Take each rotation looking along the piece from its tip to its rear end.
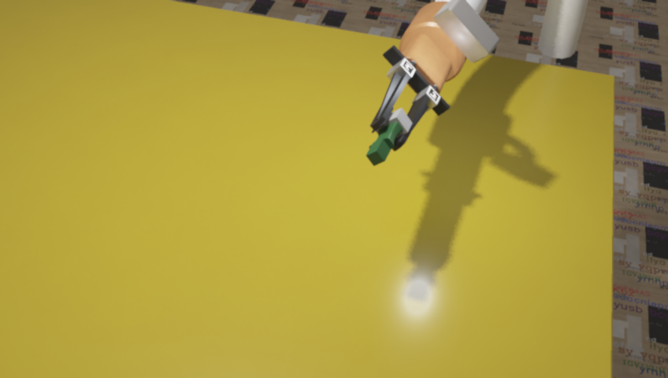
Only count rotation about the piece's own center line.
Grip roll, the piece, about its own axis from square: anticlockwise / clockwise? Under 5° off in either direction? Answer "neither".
clockwise
